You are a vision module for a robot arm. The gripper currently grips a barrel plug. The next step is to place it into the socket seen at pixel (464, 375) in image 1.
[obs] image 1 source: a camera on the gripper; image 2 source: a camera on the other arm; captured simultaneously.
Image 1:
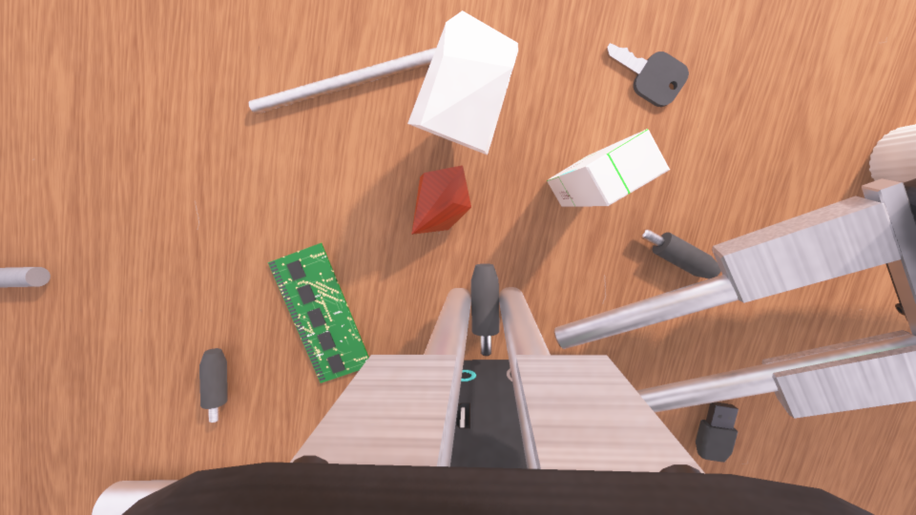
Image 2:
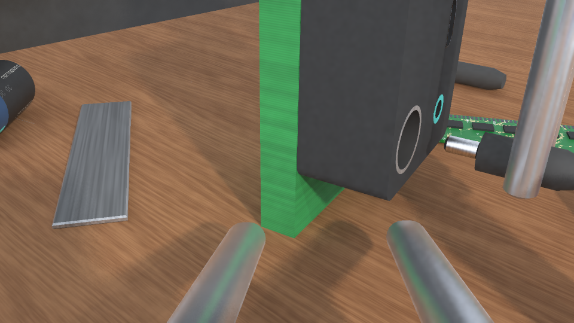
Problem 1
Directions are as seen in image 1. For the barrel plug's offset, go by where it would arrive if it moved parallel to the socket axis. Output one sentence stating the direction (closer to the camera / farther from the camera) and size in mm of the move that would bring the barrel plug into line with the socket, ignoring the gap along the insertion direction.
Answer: Move it 7.0 mm closer to the camera.
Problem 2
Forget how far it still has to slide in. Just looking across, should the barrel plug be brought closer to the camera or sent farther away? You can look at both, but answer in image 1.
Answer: closer
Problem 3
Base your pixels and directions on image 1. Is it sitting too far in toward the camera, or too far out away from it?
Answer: Too far out away from it
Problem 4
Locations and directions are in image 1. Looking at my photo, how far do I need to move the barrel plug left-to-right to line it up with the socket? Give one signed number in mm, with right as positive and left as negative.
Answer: -9.9 mm
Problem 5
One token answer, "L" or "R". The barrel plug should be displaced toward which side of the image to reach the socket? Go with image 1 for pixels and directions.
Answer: L
